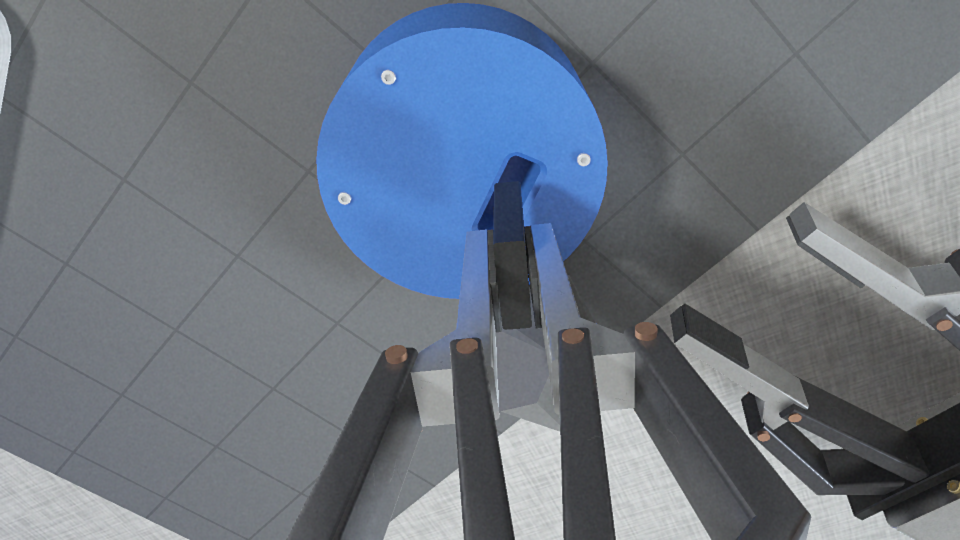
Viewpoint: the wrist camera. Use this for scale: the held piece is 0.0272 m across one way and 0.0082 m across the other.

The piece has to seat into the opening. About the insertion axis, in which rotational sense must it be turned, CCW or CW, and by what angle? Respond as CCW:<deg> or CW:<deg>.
CW:30

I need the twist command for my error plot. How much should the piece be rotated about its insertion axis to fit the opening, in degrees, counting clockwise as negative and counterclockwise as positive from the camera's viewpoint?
-30°

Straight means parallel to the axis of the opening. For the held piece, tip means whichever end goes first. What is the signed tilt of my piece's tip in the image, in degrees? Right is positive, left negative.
2°

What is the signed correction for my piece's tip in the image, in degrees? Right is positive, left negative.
-2°
